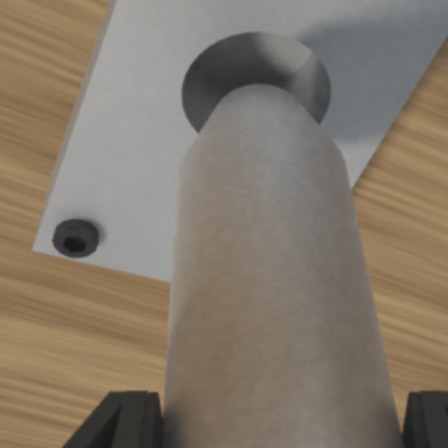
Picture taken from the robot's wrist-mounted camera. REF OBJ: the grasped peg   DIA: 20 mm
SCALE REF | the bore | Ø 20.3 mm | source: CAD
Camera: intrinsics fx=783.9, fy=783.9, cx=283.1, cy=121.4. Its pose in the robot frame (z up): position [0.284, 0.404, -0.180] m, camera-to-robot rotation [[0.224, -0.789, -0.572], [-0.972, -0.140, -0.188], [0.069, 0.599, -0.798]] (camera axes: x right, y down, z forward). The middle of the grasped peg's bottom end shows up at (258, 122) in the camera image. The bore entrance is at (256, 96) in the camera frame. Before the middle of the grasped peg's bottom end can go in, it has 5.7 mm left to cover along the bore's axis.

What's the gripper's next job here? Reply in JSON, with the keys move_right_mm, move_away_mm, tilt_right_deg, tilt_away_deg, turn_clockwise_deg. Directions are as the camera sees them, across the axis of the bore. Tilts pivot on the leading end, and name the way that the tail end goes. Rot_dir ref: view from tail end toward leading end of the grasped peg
{"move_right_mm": 0.0, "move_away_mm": 0.0, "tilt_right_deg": 0, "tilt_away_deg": 0, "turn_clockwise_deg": 0}
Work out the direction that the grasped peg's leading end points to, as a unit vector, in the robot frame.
[0.00, 0.00, -1.00]
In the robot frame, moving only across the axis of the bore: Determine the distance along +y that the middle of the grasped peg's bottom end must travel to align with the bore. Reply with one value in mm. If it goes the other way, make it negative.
0.0
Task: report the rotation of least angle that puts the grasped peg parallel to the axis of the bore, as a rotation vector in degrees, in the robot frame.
[0, 0, 0]
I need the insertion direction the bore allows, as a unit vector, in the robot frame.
[0.00, 0.00, -1.00]
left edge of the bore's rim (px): (181, 102)
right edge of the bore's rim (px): (331, 91)
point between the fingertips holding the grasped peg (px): (283, 437)
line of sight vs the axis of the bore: 35 deg
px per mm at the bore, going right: 7.4
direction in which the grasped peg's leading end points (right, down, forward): [-0.07, -0.60, 0.80]
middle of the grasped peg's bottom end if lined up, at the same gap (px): (258, 122)
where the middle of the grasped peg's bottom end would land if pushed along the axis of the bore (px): (256, 96)
